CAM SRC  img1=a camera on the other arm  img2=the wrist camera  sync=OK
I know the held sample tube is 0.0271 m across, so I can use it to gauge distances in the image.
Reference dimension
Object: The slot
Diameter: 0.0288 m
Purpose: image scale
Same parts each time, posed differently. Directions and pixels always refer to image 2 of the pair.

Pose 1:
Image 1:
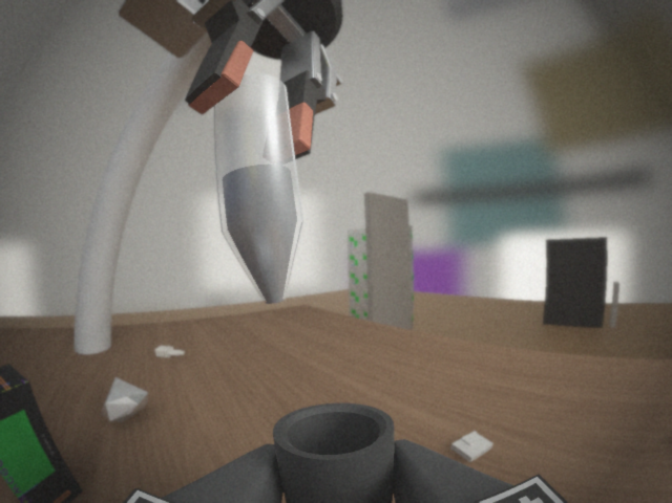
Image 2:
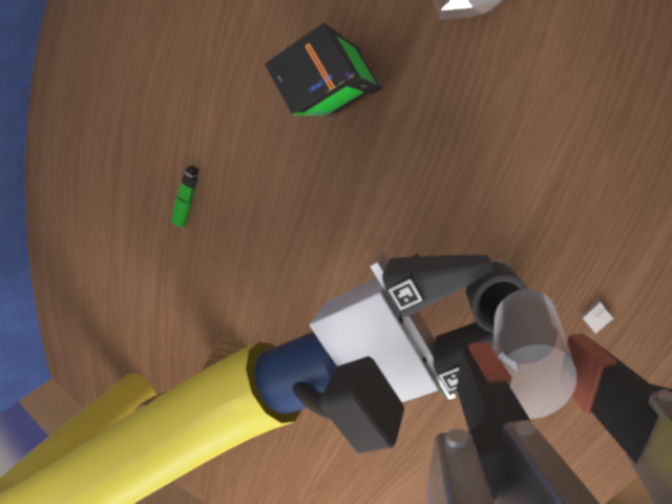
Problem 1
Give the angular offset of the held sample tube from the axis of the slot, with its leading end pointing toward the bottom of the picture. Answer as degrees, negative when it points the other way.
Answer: -1
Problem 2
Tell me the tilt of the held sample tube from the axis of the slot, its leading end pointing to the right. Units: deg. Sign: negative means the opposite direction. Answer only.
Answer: 12
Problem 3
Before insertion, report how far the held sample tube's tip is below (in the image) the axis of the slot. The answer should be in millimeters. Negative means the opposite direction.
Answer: -19

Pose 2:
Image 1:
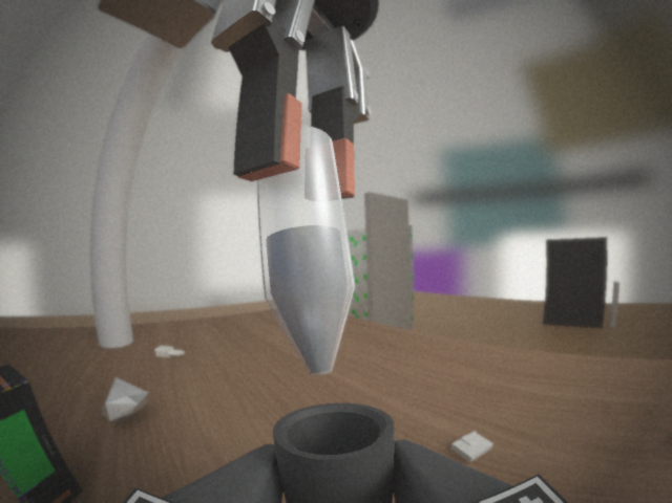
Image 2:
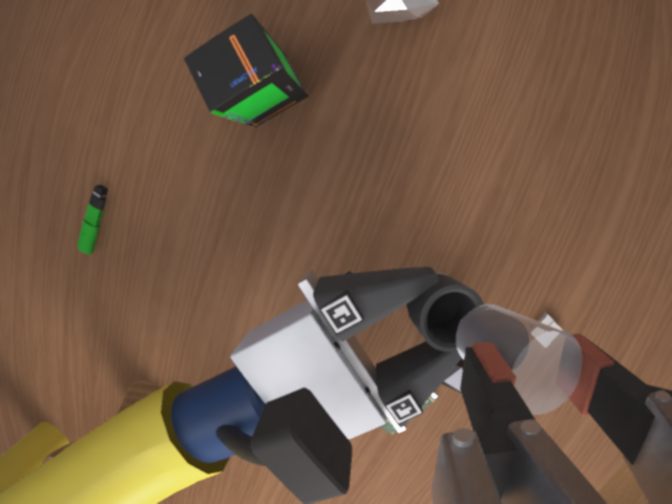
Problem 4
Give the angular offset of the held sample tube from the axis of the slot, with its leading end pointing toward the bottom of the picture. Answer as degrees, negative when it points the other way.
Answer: 5
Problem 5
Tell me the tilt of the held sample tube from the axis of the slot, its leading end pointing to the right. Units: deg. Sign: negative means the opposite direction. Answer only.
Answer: 0
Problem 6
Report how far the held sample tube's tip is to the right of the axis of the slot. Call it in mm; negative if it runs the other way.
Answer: 0
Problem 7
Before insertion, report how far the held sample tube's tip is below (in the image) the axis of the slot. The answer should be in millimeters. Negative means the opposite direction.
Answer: -3
